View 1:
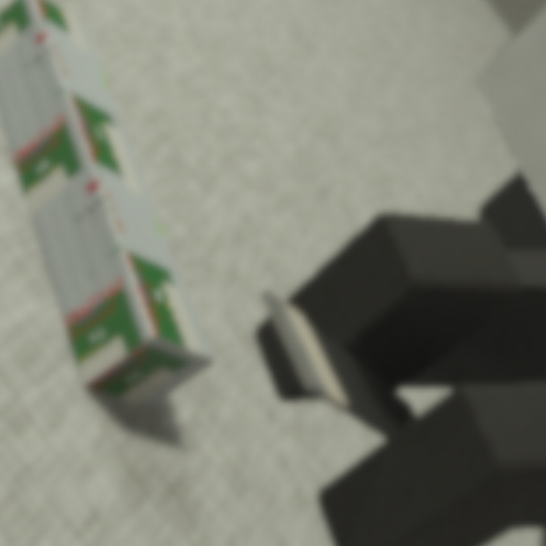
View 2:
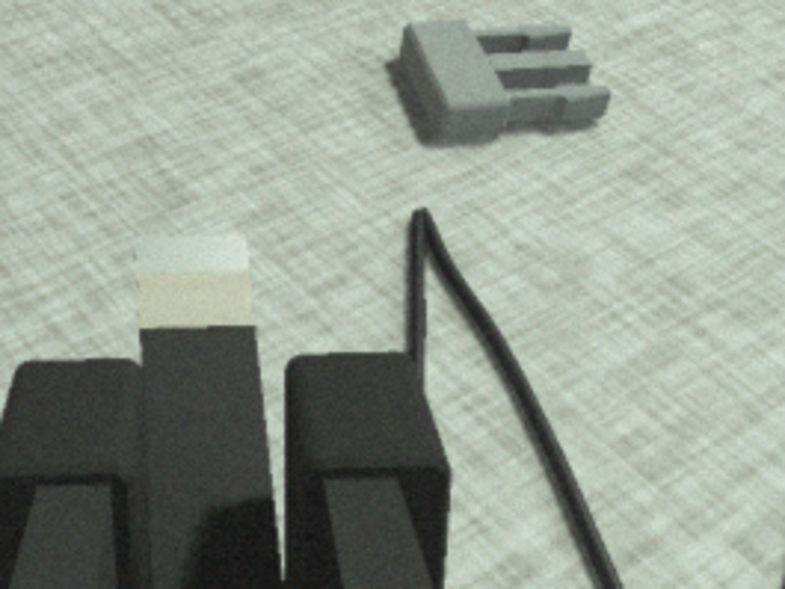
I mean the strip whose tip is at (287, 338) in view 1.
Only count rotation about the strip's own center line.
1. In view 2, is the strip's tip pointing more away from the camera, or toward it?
Away
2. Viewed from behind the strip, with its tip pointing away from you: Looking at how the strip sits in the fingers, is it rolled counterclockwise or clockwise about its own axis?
Clockwise
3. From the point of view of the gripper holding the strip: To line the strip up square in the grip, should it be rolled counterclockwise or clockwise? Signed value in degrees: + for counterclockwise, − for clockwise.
4
